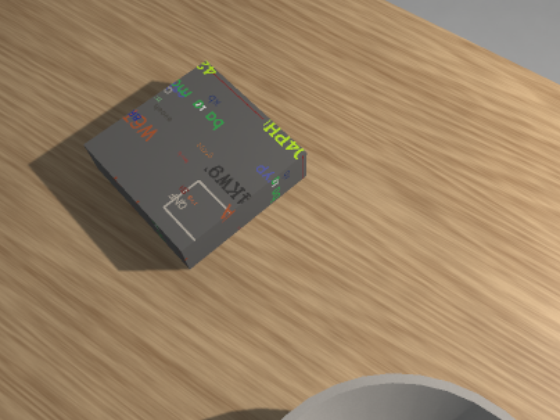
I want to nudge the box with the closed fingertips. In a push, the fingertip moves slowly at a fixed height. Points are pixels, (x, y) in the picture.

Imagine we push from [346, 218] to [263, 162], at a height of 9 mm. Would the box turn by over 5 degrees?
Yes.
